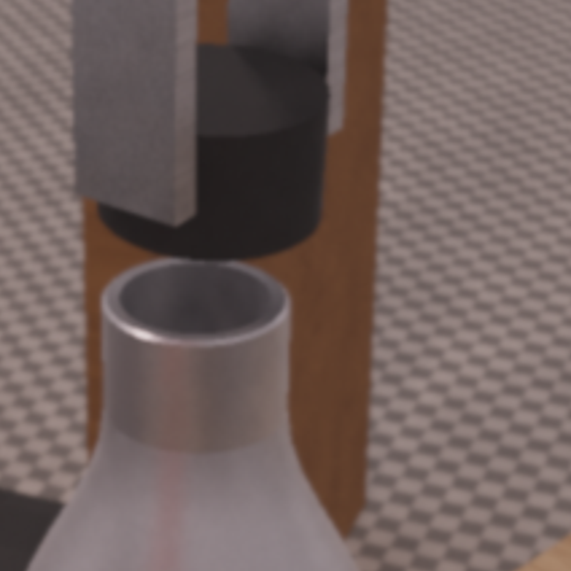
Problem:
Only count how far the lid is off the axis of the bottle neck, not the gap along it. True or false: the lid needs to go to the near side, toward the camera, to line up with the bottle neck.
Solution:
True
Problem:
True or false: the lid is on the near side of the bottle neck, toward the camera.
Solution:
False
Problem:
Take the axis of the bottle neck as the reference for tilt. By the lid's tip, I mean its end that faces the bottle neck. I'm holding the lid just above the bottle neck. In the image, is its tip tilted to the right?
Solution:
No
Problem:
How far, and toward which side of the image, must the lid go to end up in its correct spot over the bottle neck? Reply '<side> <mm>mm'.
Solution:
left 1.5mm
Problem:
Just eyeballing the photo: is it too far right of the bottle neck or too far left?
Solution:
It's too far right.
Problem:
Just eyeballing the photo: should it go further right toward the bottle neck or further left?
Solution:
It should go further left.
